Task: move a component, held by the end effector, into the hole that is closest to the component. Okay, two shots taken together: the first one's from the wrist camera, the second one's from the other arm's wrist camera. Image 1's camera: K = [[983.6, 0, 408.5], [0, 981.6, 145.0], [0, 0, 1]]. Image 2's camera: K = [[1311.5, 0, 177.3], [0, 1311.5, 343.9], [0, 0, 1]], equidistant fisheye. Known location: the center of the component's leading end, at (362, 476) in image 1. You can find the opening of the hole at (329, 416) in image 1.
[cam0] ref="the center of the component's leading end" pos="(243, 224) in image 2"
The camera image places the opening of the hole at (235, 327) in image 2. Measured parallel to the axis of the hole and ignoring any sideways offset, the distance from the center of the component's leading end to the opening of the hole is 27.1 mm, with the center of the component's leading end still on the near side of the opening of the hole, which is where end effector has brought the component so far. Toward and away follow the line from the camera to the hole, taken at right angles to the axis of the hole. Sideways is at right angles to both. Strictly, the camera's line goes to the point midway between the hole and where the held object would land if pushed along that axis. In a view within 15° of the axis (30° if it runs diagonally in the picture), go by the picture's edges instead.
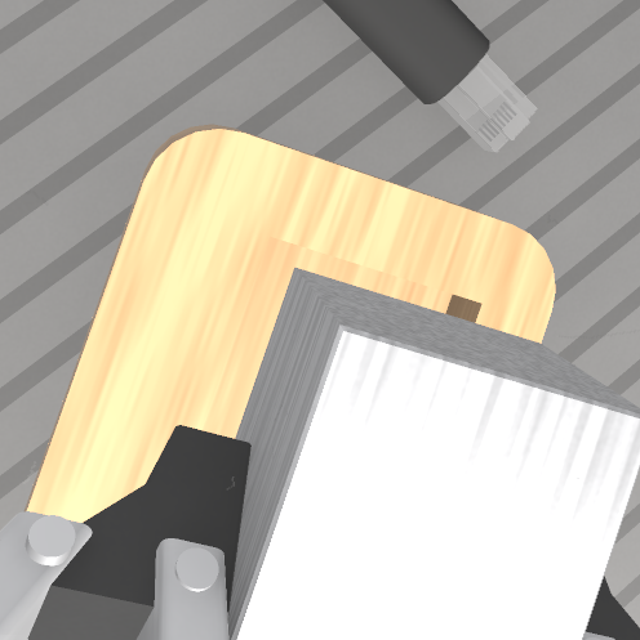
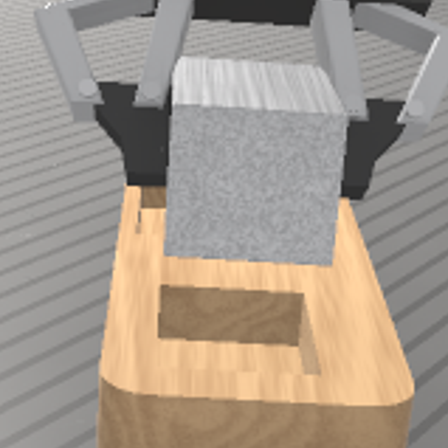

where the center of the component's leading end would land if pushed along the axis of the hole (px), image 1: (329, 415)
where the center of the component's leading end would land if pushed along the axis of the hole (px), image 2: (235, 327)
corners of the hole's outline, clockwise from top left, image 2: (159, 284), (304, 292), (321, 375), (155, 366)
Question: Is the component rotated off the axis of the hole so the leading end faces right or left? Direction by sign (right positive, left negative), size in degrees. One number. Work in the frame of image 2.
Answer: 0
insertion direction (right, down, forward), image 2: [-0.06, 0.91, 0.41]
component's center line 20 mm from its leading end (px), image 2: (250, 145)
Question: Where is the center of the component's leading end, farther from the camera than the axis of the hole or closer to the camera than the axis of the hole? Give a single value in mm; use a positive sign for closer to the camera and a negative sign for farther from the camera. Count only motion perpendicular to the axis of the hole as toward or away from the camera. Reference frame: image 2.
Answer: 0.2
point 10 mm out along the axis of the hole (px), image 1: (340, 436)
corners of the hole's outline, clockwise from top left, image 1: (269, 236), (482, 303), (385, 586), (164, 536)
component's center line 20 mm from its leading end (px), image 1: (396, 538)
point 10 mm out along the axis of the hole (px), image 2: (238, 290)
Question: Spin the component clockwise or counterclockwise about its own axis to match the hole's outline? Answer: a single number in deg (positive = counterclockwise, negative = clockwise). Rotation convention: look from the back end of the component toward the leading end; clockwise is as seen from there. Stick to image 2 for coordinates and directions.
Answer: 0
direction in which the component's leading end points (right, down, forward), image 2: [-0.06, 0.91, 0.41]
